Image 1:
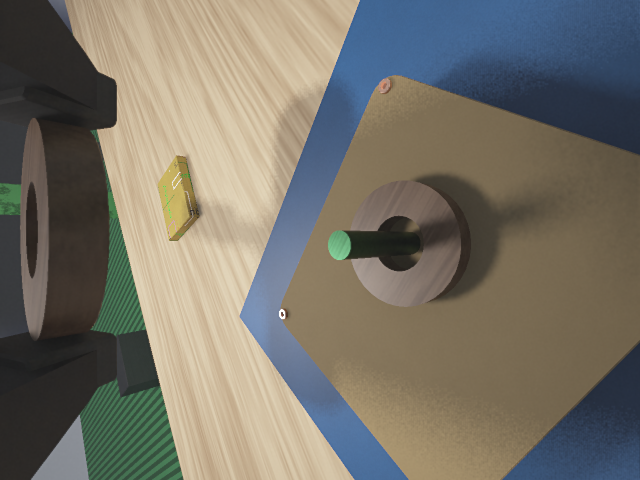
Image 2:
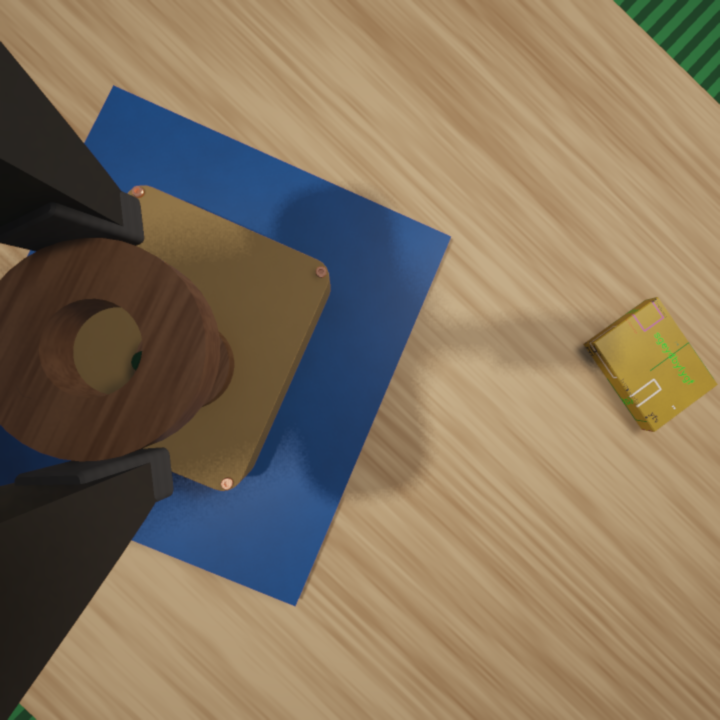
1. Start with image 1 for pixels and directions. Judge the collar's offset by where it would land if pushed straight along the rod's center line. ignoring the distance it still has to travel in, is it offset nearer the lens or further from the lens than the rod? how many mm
further from the lens, 26.7 mm
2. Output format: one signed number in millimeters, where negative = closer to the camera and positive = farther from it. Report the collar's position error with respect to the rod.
26.7
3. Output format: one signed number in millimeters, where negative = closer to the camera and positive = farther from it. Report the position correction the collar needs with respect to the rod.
-26.7
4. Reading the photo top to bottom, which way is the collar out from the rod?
Toward the top
